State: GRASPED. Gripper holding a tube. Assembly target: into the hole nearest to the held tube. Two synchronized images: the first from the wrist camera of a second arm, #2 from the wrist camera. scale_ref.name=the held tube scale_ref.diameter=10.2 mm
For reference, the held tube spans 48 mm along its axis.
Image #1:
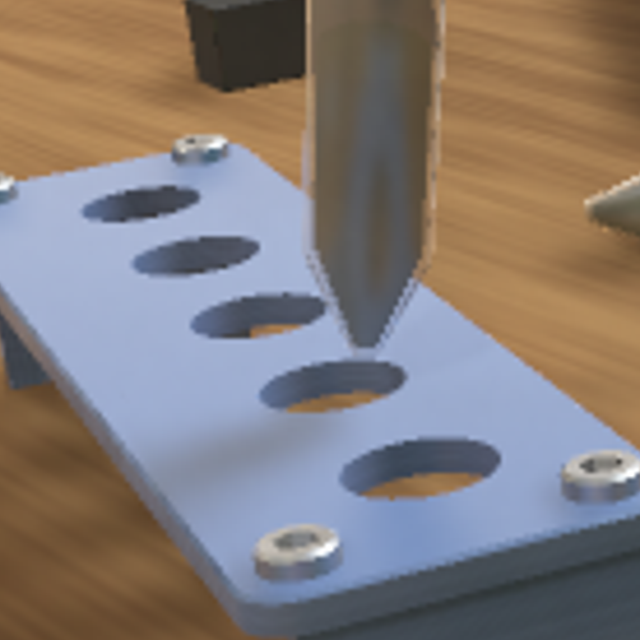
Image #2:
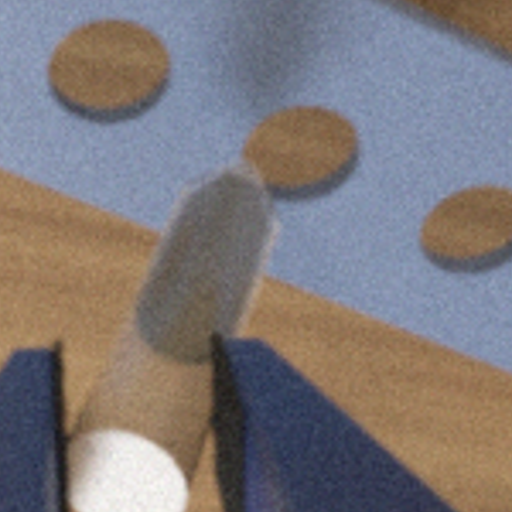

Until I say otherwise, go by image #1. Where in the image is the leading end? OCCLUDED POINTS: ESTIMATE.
[364, 348]
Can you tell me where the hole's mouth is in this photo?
[332, 385]
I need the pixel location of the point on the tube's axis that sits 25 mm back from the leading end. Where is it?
[373, 73]
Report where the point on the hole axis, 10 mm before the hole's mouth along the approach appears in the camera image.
[313, 270]
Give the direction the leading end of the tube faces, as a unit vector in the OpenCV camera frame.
[-0.13, 0.71, 0.69]
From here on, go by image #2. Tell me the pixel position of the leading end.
[245, 170]
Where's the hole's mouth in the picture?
[301, 155]
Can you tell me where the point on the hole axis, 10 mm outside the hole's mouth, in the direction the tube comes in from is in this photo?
[316, 214]
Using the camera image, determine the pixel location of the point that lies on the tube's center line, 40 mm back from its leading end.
[146, 419]
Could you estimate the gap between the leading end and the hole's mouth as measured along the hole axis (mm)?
4.8 mm
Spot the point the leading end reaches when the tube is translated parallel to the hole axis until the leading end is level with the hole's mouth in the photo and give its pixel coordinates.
[239, 142]
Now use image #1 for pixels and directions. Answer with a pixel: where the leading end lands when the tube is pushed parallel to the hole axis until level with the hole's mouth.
[373, 403]
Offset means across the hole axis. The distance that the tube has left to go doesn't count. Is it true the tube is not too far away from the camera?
Yes
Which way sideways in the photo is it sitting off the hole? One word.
right
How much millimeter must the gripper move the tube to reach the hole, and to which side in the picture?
3.1 mm to the left
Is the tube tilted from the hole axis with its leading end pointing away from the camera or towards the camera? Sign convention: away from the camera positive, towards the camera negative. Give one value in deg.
17
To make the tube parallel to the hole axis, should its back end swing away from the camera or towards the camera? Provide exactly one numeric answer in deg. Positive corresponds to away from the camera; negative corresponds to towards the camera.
17
